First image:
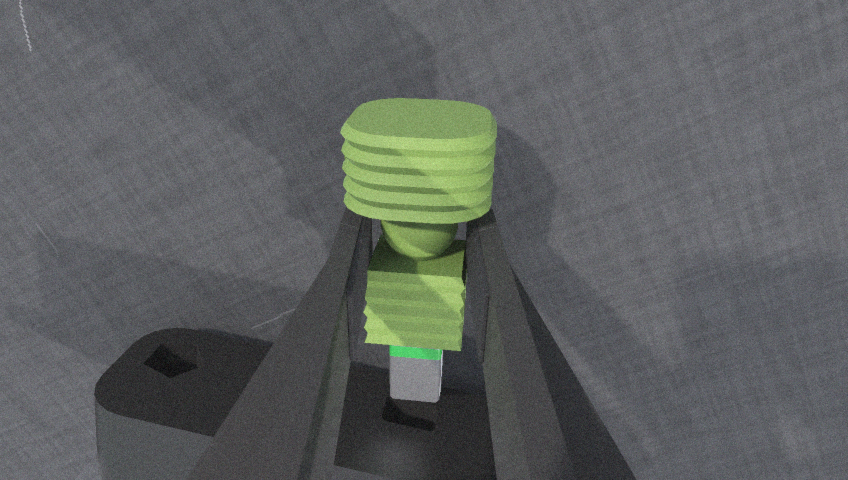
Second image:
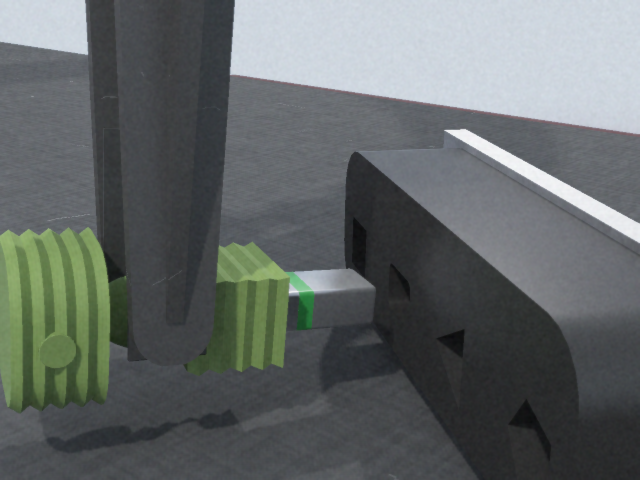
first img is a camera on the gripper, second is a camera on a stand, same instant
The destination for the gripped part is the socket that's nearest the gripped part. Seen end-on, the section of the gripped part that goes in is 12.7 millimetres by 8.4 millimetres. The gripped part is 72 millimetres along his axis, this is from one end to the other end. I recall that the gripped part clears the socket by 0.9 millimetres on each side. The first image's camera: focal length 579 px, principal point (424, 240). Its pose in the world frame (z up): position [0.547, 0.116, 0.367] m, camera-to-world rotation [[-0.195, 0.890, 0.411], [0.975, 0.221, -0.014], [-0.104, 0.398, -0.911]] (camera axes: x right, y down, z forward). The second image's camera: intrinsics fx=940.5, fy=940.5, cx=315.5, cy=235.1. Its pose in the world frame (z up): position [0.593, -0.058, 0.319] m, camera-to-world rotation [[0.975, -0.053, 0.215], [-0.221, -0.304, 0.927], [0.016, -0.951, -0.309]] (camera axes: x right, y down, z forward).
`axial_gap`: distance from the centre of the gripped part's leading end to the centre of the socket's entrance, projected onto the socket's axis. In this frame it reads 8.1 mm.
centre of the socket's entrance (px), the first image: (410, 412)
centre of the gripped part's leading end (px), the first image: (416, 389)
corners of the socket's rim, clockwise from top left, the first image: (386, 394), (438, 406), (435, 432), (380, 419)
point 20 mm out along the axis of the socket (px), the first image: (425, 351)
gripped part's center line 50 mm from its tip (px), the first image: (419, 215)
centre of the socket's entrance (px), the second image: (398, 294)
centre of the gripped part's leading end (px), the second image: (361, 295)
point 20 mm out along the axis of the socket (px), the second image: (306, 301)
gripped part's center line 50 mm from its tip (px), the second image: (124, 312)
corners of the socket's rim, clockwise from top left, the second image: (389, 261), (410, 284), (408, 330), (387, 304)
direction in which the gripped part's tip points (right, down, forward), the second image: [0.92, -0.04, 0.39]
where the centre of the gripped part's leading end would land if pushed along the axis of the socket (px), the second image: (398, 293)
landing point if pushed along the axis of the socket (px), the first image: (410, 413)
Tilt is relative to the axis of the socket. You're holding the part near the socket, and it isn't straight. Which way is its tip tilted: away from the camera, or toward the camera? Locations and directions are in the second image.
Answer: away
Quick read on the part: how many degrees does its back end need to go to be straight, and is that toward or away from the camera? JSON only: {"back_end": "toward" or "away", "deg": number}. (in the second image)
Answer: {"back_end": "away", "deg": 10}
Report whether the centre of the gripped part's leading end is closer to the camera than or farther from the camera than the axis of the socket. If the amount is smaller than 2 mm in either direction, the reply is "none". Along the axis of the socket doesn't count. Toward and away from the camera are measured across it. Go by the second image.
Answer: none
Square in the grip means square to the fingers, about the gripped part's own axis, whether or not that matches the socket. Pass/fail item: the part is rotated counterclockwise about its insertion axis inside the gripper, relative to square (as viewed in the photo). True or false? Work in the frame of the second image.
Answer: False
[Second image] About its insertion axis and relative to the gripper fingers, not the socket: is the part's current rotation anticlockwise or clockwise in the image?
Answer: clockwise
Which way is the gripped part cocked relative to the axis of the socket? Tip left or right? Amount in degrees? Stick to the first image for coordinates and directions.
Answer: right, 10°
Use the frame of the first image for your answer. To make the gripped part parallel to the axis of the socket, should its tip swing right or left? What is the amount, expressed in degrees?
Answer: left, 10°
